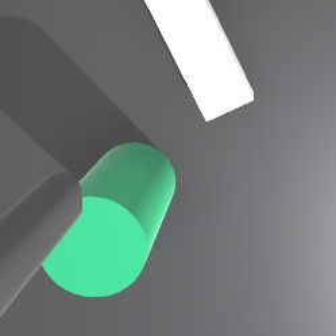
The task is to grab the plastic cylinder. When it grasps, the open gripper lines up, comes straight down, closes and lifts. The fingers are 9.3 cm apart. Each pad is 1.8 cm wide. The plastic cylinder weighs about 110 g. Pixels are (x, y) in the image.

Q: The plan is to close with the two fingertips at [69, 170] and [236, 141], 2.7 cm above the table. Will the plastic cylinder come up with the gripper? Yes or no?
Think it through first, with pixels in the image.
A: Way in: clear.
The fingers overlap it by 3.5 cm from their tips.
They only catch its edge, so the first finger pushes it aside.
Answer: No
